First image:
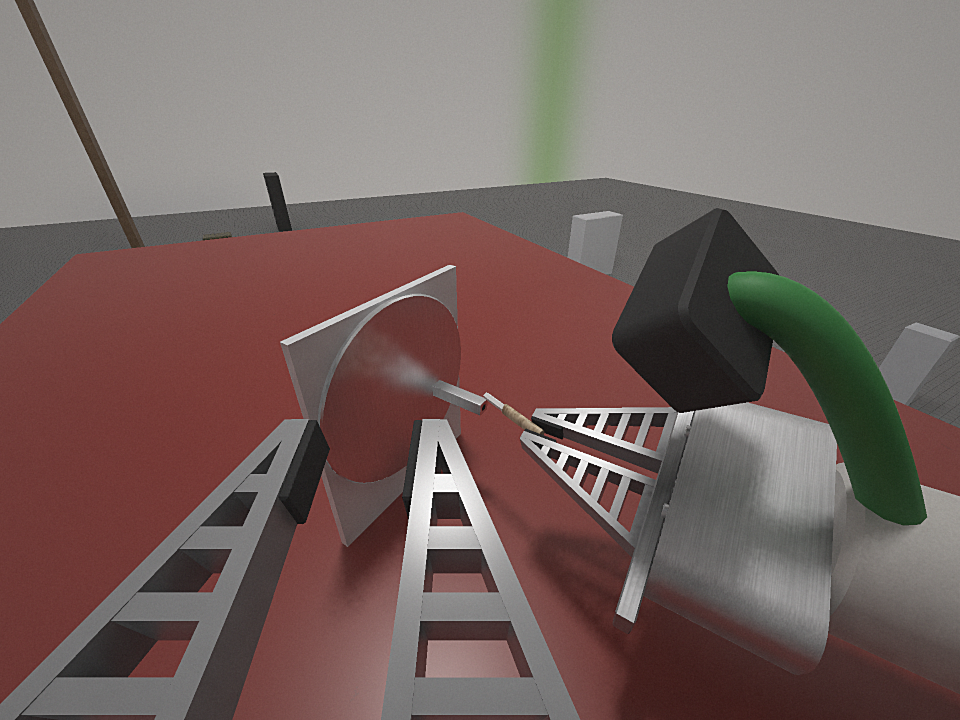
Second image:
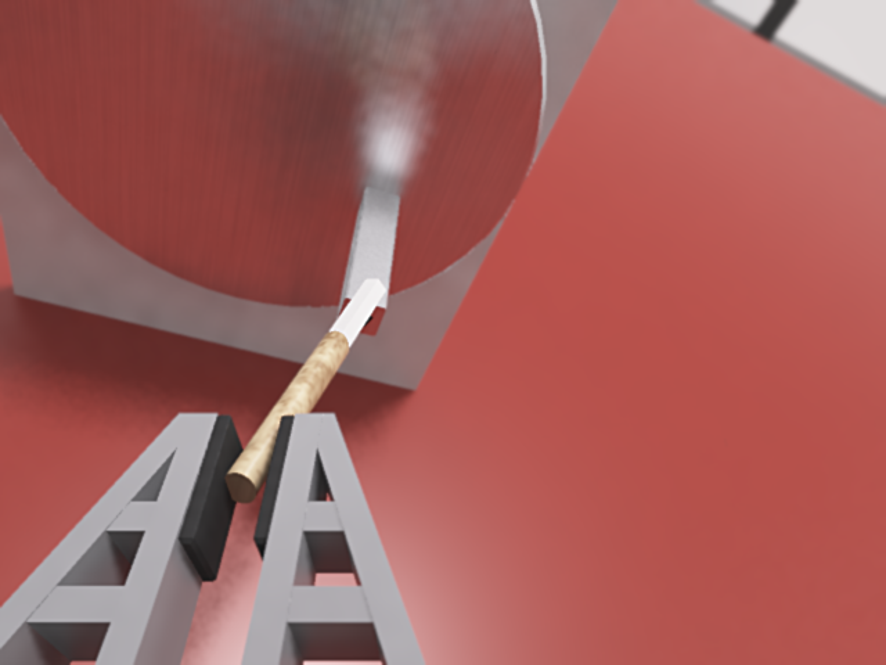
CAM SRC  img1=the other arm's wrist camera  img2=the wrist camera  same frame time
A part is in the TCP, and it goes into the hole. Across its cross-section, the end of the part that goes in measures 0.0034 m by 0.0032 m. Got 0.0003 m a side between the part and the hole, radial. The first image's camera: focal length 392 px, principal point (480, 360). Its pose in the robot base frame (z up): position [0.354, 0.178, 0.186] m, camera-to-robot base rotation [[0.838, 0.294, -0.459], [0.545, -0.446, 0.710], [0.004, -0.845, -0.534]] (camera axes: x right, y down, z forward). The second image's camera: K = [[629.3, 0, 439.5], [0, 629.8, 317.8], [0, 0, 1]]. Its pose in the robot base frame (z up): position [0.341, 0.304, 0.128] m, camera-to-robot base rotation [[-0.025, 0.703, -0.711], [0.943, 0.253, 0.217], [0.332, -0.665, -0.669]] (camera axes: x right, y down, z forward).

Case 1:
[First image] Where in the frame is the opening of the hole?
(483, 407)
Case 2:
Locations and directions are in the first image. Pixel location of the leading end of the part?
(485, 395)
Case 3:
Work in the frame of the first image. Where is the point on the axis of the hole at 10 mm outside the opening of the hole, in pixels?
(500, 414)
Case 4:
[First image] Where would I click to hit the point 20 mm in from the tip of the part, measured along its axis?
(513, 415)
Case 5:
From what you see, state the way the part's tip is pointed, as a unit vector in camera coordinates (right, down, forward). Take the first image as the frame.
[-0.64, -0.42, 0.65]
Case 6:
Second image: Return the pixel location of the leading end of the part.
(375, 286)
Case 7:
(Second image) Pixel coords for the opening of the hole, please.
(360, 317)
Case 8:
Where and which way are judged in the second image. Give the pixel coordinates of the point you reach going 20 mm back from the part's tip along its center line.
(316, 374)
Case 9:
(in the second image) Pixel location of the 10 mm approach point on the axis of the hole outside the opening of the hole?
(352, 364)
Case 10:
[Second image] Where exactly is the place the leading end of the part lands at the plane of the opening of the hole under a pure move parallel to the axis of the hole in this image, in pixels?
(375, 282)
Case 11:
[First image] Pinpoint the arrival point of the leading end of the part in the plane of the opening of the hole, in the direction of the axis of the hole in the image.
(484, 394)
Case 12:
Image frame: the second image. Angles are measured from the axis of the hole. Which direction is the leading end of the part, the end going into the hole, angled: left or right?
right
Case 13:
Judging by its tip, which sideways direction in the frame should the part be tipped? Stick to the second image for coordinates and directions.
Left
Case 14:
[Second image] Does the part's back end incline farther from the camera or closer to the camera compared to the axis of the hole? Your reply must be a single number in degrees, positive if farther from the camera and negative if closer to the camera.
-2
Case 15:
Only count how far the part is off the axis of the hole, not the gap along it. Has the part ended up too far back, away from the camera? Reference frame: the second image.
No
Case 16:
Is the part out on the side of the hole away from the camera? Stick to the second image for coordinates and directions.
No
